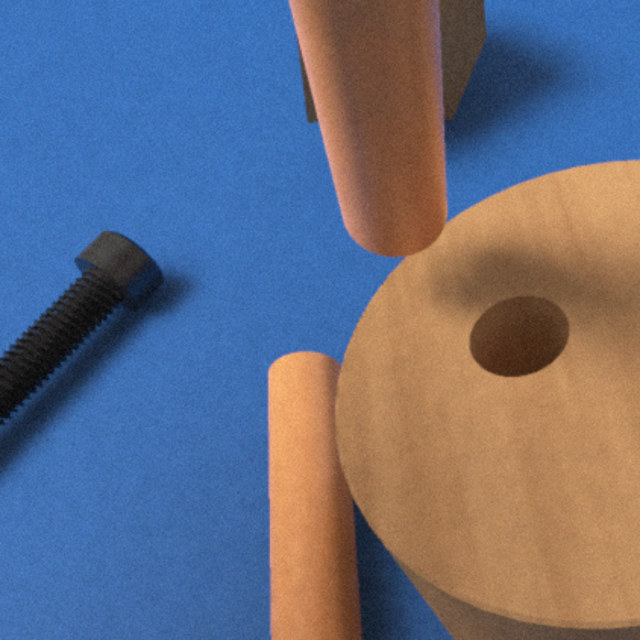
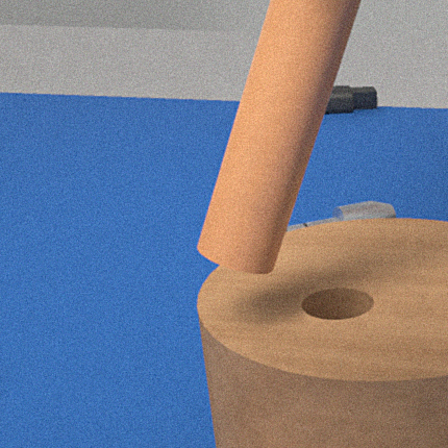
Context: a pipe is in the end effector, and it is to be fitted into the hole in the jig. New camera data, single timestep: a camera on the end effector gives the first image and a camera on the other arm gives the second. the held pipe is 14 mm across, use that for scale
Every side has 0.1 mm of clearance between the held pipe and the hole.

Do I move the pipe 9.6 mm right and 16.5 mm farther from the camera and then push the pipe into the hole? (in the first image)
Not yet. That move goes the wrong way. Swing the pipe's top 8.8° left and 20.2° farther from the camera, pivoting on its leading end. Move the pipe 9.6 mm right and 16.5 mm closer to the camera. Then slide it straight in.
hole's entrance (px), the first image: [519, 335]
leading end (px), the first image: [395, 210]
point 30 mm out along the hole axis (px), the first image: [463, 167]
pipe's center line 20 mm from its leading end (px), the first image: [382, 120]
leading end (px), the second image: [235, 257]
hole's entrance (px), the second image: [337, 303]
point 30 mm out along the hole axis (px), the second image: [329, 155]
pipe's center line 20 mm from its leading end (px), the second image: [268, 153]
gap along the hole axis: 13.7 mm
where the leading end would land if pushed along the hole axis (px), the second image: [243, 324]
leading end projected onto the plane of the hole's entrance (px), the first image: [424, 278]
